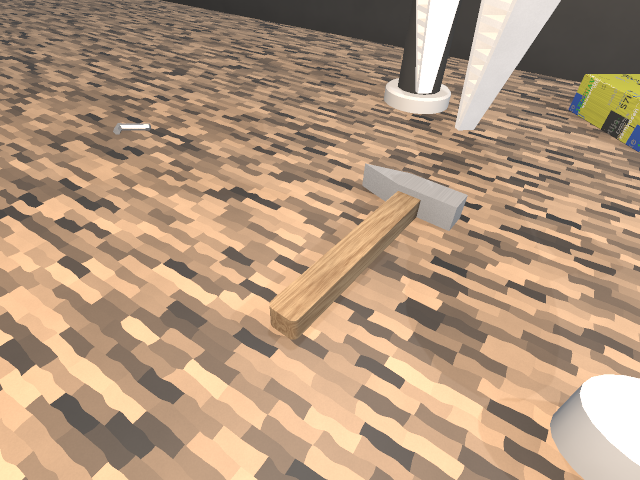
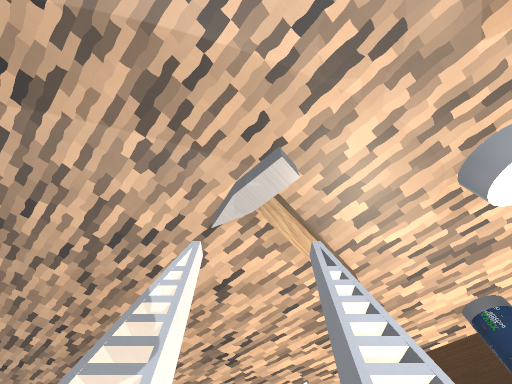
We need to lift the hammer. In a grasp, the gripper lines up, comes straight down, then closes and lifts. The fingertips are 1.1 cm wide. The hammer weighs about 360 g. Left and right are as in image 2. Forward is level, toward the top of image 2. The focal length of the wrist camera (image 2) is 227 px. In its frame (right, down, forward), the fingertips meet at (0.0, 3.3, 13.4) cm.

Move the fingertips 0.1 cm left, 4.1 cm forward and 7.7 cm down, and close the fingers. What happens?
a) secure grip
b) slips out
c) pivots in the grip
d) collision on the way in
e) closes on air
e
